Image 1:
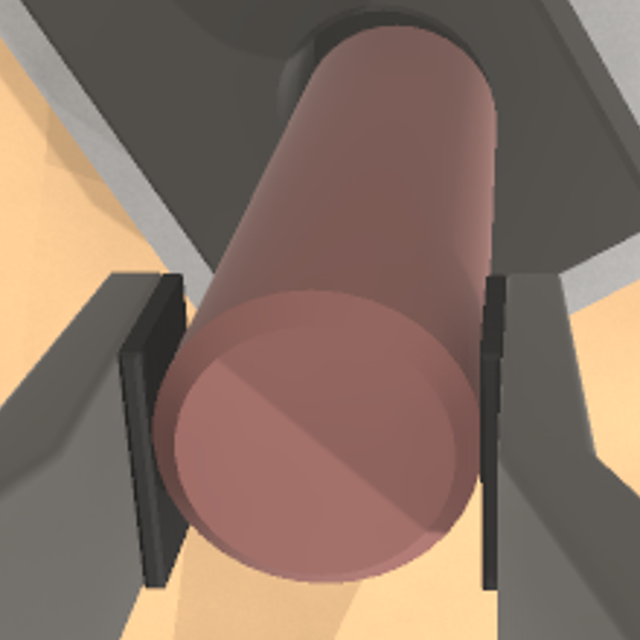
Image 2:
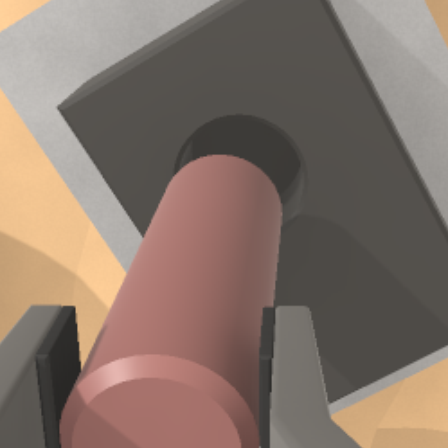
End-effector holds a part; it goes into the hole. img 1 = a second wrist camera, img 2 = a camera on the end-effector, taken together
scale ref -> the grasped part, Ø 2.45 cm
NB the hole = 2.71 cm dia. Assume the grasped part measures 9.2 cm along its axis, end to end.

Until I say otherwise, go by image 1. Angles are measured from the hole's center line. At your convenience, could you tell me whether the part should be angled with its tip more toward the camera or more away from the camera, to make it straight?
Toward

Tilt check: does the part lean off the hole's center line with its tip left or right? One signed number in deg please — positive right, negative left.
0

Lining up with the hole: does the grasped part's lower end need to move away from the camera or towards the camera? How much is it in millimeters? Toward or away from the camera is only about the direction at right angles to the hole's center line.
away, 3.6 mm

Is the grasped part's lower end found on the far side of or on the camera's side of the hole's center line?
camera's side
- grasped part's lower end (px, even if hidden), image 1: (400,117)
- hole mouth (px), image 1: (385,112)
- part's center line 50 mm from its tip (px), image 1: (366,254)
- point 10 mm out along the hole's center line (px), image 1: (378,134)
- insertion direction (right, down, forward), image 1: [-0.01, -0.41, 0.91]
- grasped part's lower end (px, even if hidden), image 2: (223,210)
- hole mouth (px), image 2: (240,182)
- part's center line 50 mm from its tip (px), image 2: (196,309)
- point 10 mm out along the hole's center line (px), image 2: (238,195)
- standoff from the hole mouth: 11.6 mm
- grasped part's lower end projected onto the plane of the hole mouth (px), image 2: (226,194)
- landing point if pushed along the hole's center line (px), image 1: (407,92)

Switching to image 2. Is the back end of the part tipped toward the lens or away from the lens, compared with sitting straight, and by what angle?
Away from the lens, 2°

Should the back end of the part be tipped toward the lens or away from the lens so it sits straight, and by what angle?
Toward the lens, 2°
